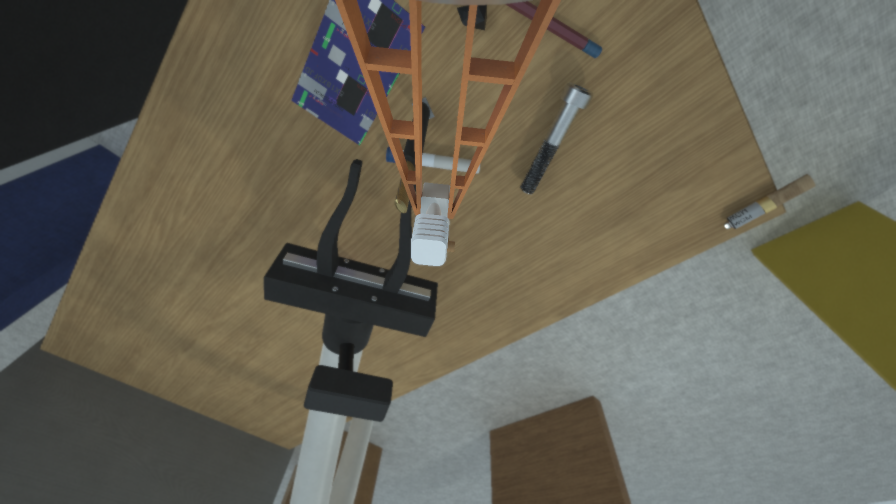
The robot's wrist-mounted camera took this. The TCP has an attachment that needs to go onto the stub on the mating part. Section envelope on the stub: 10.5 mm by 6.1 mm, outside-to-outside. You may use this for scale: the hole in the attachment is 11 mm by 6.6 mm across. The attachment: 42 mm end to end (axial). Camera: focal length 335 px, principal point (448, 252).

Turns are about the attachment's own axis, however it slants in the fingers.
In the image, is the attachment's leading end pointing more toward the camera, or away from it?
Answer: Away
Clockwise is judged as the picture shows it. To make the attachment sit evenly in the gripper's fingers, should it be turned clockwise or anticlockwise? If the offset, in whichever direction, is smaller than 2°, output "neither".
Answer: neither
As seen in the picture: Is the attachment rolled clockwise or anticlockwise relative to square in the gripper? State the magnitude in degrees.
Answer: 0.0°
